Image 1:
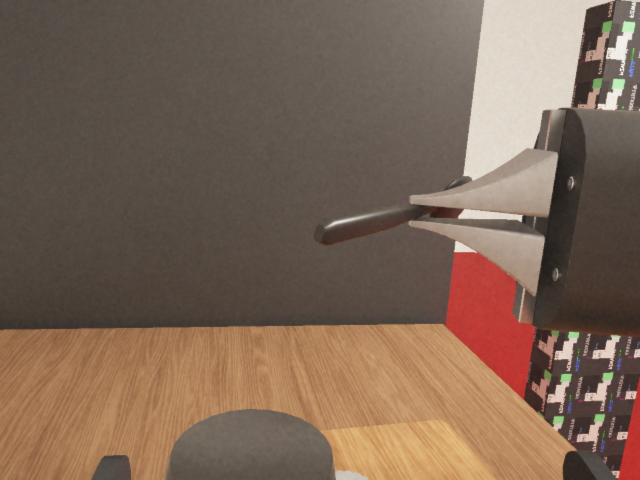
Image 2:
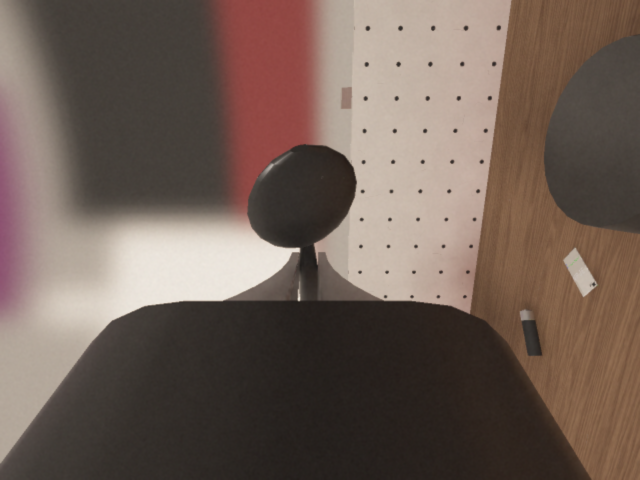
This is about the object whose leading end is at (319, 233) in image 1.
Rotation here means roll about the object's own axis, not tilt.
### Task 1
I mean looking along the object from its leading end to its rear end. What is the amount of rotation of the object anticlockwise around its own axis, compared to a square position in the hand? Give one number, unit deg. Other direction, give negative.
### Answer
-19.5
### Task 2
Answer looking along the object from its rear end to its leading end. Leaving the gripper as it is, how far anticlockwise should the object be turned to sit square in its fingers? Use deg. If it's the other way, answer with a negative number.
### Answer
-19.5
